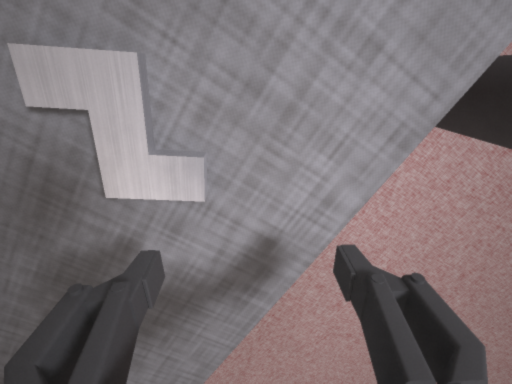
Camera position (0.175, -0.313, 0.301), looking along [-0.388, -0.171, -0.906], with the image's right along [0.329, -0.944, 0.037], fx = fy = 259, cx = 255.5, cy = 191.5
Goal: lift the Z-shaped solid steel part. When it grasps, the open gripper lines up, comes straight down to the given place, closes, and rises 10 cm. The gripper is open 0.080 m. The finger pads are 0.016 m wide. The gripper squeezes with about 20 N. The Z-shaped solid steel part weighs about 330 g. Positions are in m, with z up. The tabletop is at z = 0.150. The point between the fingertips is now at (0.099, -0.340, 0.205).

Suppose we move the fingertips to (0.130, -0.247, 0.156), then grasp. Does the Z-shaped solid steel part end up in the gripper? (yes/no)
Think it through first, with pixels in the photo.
Open fingertips: (21, 116) and (175, 114)
Their height above the table: 0.006 m
Way in: clear.
The fingers overlap it by 0.005 m from their tips.
Width at the pads: 0.057 m
Once gripped, the pads press on it head-on.
Weight: about 330 g
Center of mass: (124, 131), 0.013 m horizontally from the middle of where it's gripped
The pads can hold that.
Answer: yes

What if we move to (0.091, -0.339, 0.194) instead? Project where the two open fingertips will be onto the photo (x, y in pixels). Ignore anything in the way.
(162, 261) and (318, 257)

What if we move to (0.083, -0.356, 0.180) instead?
(196, 262) and (331, 258)

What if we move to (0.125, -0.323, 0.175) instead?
(155, 178) and (309, 175)

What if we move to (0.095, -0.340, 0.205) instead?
(161, 271) and (329, 265)

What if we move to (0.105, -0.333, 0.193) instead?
(157, 236) and (318, 231)

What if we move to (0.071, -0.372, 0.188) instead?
(217, 293) and (351, 289)

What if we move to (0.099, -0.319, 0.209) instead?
(110, 258) and (294, 253)

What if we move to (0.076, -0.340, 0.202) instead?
(155, 294) and (311, 289)
